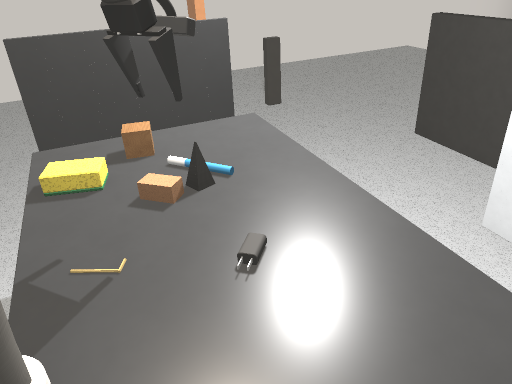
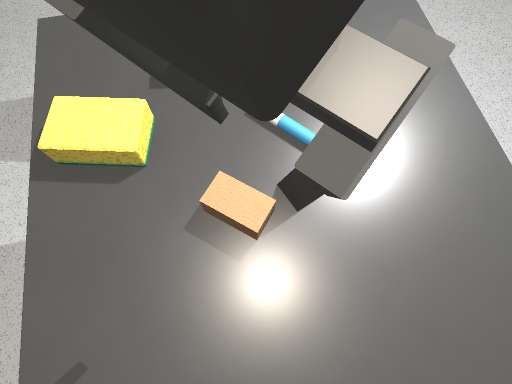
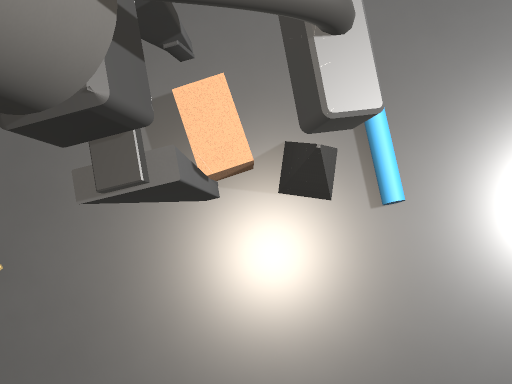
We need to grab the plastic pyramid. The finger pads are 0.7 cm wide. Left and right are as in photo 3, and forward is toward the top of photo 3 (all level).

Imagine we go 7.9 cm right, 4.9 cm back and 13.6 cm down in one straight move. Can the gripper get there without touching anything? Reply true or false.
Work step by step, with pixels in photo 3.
Path of the gripper's tip: [198, 121] to [336, 247]
Height above the table: 17.2 cm to 3.6 cm
Nothing is in the way.
Answer: true
